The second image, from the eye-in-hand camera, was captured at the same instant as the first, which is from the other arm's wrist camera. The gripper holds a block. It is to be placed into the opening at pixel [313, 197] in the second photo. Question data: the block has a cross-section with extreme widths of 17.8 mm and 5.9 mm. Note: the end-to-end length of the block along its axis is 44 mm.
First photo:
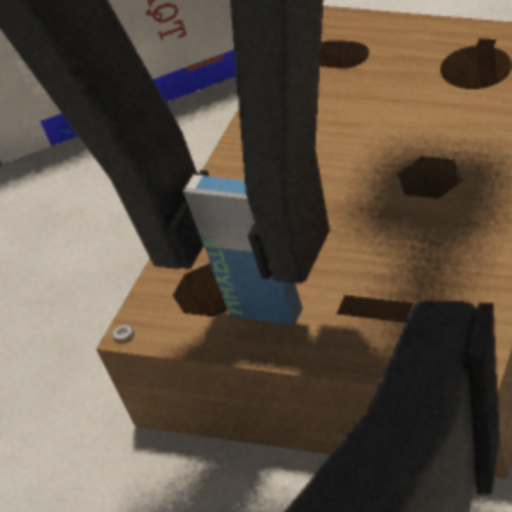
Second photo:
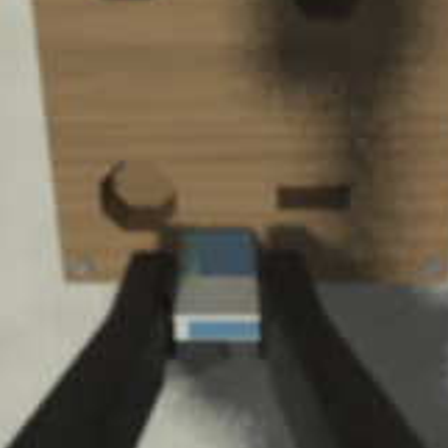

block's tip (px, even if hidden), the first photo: (267, 314)
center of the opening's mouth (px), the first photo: (374, 308)
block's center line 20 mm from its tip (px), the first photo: (248, 259)
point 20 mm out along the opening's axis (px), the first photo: (361, 254)
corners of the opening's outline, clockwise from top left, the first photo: (344, 294), (413, 303), (405, 323), (335, 314)
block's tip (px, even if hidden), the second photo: (217, 239)
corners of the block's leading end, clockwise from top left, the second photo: (185, 232), (248, 232), (248, 247), (185, 247)
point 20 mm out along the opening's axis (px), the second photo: (323, 228)
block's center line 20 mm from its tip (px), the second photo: (217, 275)
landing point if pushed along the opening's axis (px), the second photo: (217, 233)
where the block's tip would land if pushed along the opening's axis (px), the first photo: (271, 325)
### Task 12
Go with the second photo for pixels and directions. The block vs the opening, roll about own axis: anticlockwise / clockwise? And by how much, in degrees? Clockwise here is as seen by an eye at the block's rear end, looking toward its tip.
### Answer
clockwise, 0.1°
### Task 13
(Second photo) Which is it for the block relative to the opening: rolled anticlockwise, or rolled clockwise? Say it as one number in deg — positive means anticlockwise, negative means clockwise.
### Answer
-0.1
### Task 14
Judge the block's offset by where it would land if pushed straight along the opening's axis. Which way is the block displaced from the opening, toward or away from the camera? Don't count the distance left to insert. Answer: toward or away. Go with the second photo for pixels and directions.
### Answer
away
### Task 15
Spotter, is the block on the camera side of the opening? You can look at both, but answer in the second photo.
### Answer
No
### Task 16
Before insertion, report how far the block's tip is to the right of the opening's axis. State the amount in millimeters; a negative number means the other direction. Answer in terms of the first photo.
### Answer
-27
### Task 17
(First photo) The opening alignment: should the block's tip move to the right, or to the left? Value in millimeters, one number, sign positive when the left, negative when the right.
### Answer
-27
